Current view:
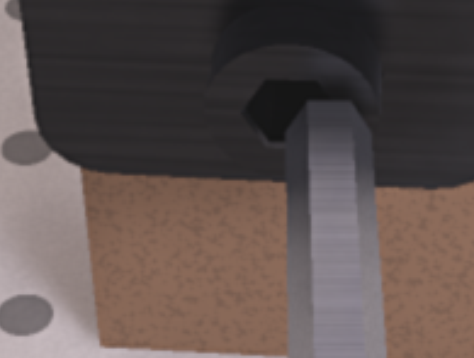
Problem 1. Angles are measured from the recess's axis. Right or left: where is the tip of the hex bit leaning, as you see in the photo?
left
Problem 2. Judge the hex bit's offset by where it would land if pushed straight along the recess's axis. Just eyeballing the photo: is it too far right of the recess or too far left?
It's too far right.
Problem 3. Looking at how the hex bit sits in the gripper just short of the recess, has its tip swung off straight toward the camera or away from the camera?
Its tip has swung 5° away from the camera.
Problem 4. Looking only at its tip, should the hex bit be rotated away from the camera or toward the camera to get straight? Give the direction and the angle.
Toward the camera, 5°
